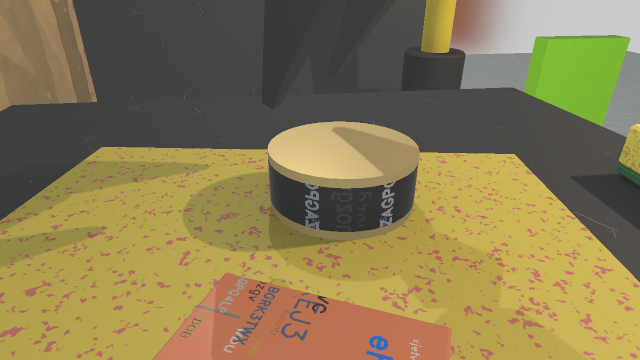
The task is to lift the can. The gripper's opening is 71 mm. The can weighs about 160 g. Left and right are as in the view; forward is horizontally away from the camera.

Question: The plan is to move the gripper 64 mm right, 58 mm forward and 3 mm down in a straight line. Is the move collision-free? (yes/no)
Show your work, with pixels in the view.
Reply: Path of the gripper's tip: (305, 88) to (399, 72)
Height above the table: 63 mm to 60 mm
Nothing is in the way.
Answer: yes
